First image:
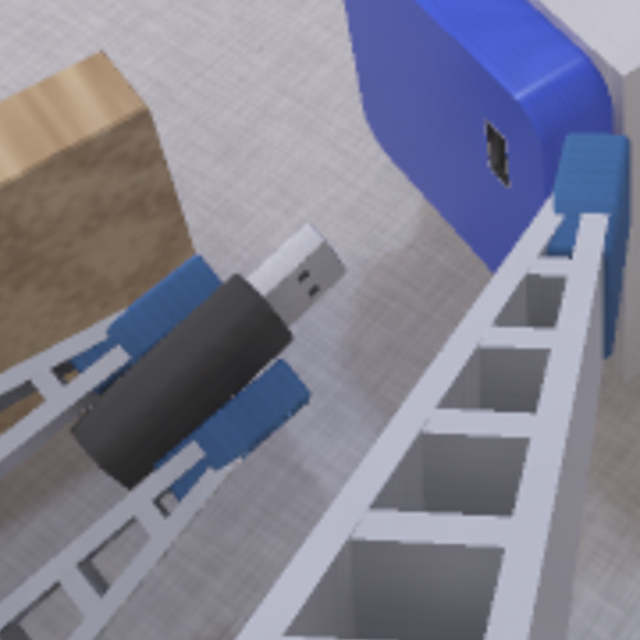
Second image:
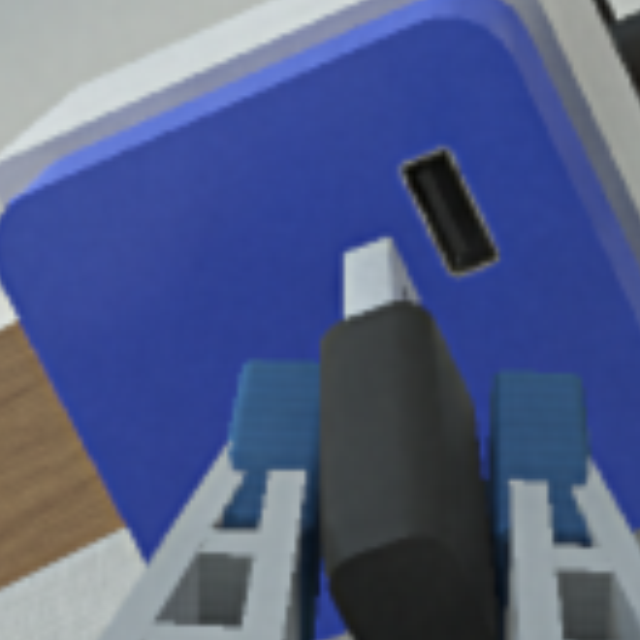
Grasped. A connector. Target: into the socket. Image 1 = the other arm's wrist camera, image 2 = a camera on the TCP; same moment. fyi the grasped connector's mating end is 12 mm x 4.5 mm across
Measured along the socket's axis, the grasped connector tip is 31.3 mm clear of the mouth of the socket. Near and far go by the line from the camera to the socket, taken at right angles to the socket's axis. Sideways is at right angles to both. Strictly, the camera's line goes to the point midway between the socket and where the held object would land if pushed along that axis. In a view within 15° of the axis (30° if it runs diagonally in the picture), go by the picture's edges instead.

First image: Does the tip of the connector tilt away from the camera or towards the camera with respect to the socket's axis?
towards
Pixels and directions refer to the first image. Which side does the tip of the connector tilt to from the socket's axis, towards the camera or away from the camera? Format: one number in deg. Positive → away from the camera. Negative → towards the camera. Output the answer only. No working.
-8
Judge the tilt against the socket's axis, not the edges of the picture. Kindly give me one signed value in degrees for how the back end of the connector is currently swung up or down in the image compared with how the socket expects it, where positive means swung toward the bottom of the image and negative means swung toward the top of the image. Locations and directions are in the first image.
+12°
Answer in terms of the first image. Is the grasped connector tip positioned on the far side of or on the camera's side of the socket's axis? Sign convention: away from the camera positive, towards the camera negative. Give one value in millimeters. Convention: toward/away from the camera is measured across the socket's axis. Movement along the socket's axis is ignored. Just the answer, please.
-2.3
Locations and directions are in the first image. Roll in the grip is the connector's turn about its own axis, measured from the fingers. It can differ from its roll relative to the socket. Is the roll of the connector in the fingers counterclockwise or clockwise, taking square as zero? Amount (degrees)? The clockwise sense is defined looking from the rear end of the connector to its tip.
counterclockwise, 24°
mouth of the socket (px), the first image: (497, 153)
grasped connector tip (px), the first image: (328, 247)
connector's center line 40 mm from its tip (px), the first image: (109, 451)
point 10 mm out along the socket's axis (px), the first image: (446, 185)
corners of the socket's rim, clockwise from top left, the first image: (486, 119), (504, 138), (508, 187), (490, 168)
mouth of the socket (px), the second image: (449, 212)
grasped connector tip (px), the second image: (392, 300)
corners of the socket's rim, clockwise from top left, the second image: (401, 167), (446, 148), (498, 257), (453, 275)
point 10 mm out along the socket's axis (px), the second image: (437, 245)
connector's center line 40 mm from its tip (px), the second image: (412, 603)
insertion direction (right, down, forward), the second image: [0.17, -0.22, 0.96]
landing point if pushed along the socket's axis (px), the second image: (439, 189)
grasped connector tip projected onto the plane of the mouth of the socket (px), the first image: (496, 143)
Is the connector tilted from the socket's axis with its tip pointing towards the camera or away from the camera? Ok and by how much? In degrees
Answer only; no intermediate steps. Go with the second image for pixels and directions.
towards, 5°
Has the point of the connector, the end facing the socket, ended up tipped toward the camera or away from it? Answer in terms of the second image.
Toward the camera
